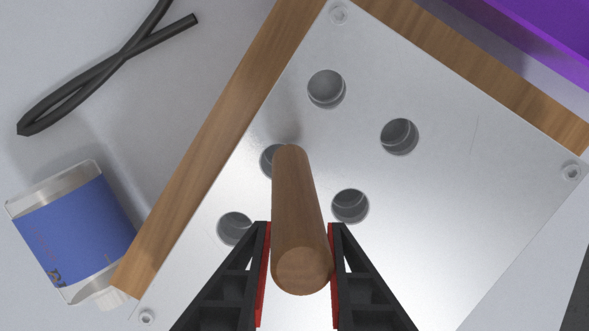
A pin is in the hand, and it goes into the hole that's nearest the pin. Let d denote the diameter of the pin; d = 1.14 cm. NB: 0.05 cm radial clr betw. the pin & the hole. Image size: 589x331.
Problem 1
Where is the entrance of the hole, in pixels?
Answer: (279, 162)
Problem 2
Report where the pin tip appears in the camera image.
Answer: (290, 160)
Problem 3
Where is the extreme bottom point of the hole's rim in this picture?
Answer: (279, 180)
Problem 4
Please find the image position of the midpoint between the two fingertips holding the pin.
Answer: (299, 229)
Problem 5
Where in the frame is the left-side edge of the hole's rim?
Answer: (260, 162)
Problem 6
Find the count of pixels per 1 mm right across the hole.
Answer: 3.0
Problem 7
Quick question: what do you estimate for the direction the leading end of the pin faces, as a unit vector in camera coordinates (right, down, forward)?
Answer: [-0.04, -0.28, 0.96]
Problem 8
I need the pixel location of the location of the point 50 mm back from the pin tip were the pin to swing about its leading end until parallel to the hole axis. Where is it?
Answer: (282, 217)
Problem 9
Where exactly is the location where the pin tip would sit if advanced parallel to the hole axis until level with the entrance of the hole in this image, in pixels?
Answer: (290, 154)
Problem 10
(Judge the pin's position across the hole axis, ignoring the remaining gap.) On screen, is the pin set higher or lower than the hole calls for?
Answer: higher
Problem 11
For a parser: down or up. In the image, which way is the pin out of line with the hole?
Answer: up
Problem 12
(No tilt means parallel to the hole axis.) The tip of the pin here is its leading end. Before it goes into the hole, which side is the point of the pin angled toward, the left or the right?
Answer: It's angled toward the left.
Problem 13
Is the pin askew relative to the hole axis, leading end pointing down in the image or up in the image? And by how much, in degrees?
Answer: Up, 1°
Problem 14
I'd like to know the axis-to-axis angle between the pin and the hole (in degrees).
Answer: 4°
